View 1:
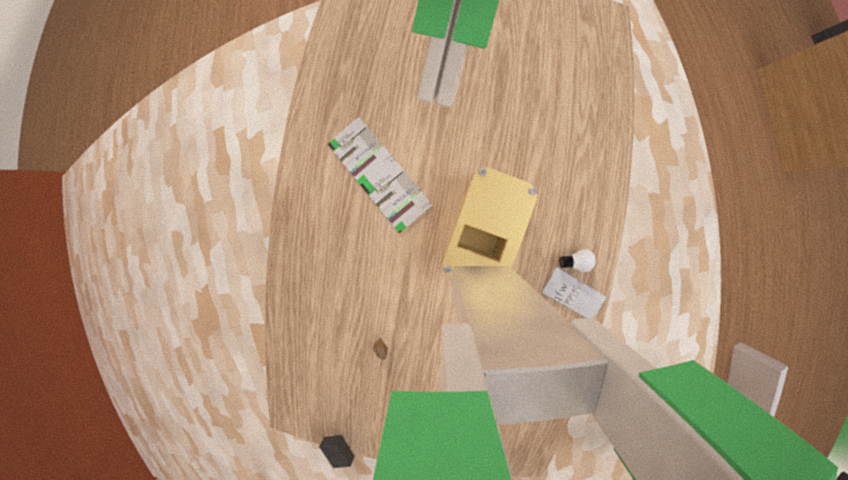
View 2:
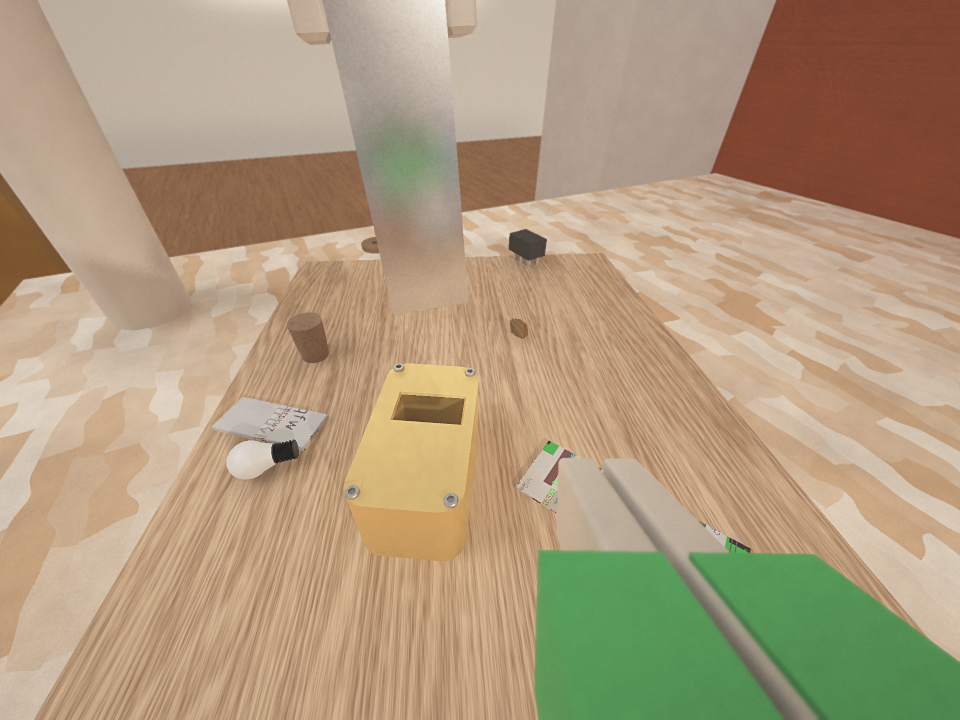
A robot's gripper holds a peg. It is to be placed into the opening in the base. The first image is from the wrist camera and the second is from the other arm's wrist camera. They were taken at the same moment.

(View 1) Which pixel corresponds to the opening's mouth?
[482, 243]
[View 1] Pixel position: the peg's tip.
[480, 280]
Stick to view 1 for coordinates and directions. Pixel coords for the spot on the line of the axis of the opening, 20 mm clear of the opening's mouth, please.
[485, 245]
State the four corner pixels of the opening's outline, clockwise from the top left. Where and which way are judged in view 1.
[465, 224], [507, 239], [499, 261], [457, 246]
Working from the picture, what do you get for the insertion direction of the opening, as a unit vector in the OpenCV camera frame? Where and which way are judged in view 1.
[0.07, -0.09, 0.99]
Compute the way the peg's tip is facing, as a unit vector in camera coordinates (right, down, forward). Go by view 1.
[0.02, -0.13, 0.99]
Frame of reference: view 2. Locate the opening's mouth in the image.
[429, 407]
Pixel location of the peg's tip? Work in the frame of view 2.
[428, 300]
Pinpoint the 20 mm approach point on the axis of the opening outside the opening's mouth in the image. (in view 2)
[427, 380]
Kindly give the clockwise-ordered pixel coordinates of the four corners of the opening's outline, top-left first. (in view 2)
[401, 392], [464, 397], [460, 423], [392, 418]
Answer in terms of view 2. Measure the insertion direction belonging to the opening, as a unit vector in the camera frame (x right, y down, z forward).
[-0.02, 0.77, 0.64]
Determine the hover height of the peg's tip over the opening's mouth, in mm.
54.6
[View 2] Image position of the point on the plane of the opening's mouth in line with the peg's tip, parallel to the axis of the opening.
[435, 382]
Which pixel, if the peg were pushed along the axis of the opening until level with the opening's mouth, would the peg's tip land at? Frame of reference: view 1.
[474, 265]
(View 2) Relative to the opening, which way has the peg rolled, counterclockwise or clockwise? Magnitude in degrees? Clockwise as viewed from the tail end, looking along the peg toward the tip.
19 degrees counterclockwise
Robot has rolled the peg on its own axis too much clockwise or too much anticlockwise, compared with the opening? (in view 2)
anticlockwise
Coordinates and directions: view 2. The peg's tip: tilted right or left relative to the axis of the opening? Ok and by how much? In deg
3 degrees right
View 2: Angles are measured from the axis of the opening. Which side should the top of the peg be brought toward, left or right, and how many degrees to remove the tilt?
Right, 3°
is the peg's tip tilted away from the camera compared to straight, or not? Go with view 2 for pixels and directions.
no
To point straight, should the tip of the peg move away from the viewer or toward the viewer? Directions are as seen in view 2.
away
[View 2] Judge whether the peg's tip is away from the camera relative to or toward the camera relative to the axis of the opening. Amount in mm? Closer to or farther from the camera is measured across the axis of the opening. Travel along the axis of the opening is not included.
18.9 mm away
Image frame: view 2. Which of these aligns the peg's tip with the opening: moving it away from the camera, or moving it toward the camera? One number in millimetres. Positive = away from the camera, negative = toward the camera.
-18.9
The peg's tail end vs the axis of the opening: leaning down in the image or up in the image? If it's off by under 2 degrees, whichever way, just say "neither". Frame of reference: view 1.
Down
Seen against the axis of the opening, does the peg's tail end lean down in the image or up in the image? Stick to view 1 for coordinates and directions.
Down
